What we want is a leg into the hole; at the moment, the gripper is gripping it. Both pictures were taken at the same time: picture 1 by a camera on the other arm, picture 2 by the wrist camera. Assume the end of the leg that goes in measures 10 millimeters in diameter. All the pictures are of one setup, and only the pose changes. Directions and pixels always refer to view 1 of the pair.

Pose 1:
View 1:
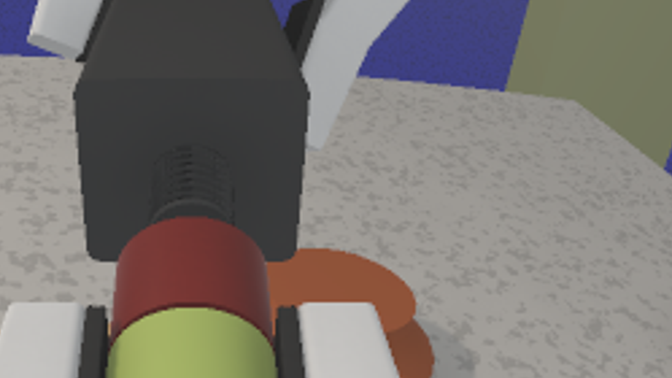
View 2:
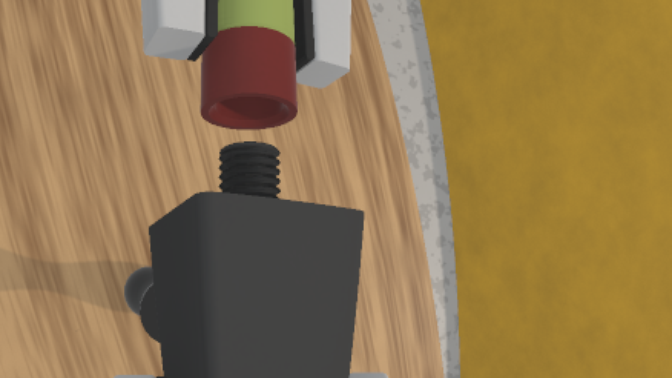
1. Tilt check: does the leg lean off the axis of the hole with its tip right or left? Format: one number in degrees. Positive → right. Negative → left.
0
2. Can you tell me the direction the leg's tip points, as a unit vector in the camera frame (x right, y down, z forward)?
[0.00, 0.67, -0.74]

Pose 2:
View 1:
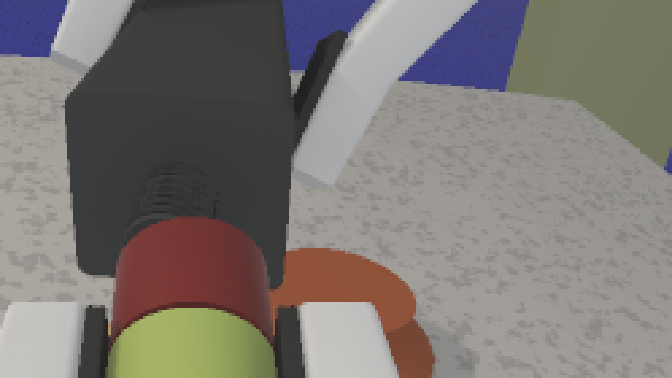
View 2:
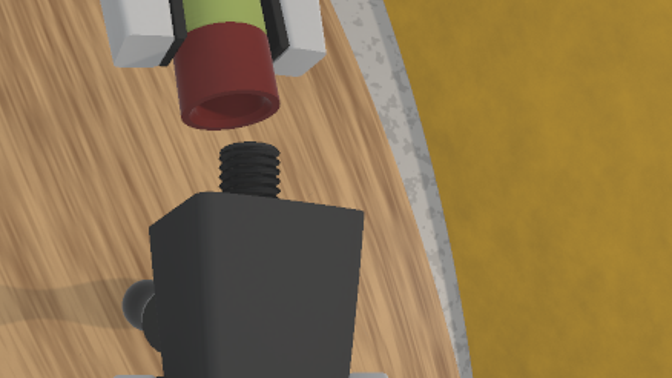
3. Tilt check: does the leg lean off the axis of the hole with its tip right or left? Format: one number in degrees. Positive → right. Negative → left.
-8
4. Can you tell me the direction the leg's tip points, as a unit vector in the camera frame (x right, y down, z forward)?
[-0.13, 0.63, -0.77]

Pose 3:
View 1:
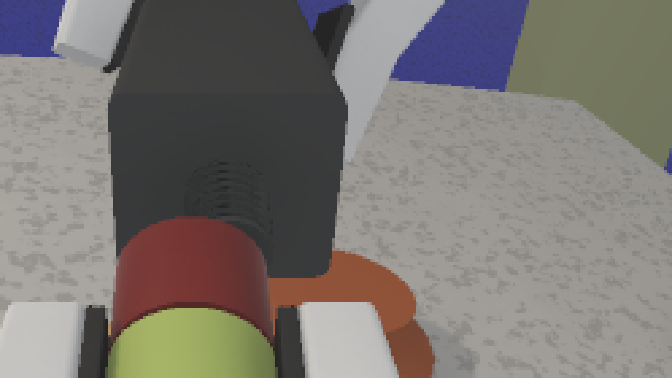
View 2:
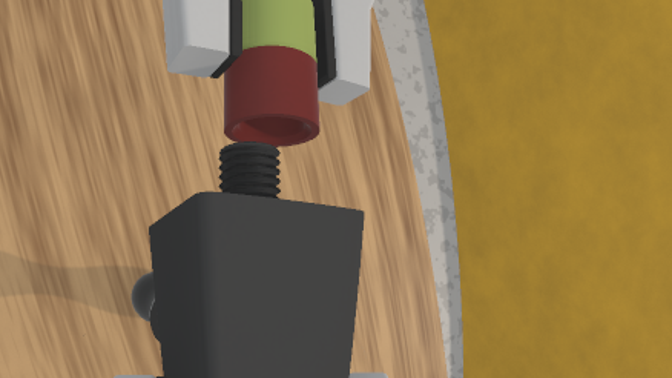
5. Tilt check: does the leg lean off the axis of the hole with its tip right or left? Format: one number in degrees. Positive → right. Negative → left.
0
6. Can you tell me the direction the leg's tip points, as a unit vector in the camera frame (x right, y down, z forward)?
[0.00, 0.67, -0.74]

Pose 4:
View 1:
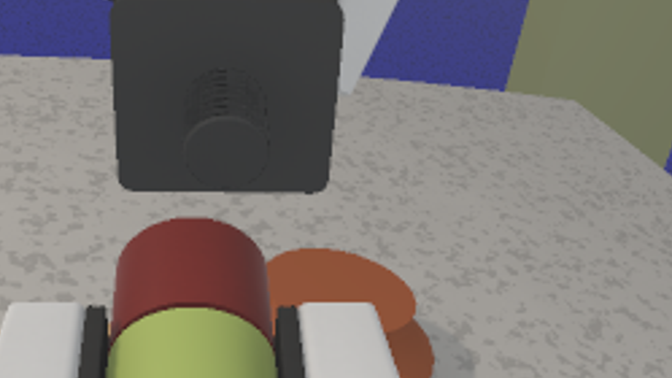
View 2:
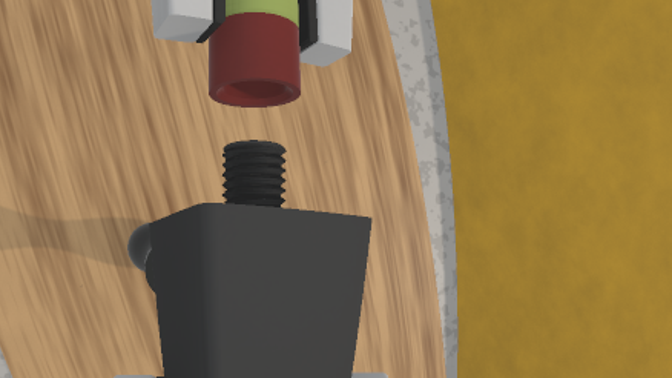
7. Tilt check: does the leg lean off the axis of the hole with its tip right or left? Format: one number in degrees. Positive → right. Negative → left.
-1
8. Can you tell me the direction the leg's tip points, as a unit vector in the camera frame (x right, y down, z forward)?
[-0.02, 0.67, -0.74]
